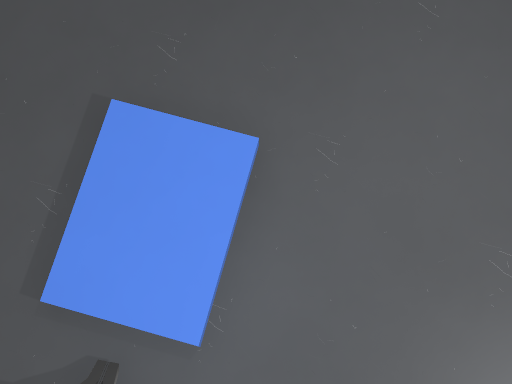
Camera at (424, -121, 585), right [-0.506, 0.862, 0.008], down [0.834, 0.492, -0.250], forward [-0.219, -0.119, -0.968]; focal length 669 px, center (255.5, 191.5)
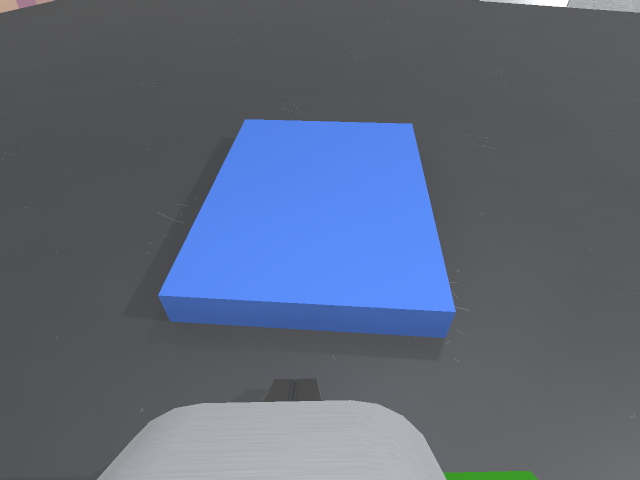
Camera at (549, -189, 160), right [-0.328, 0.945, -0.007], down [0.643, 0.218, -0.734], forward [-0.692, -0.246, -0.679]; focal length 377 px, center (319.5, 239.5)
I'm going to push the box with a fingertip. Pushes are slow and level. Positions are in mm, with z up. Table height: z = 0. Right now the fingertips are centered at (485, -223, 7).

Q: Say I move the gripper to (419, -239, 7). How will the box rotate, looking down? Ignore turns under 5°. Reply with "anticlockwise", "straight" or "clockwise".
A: straight

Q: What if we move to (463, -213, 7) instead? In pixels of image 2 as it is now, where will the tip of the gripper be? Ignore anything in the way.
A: (334, 354)
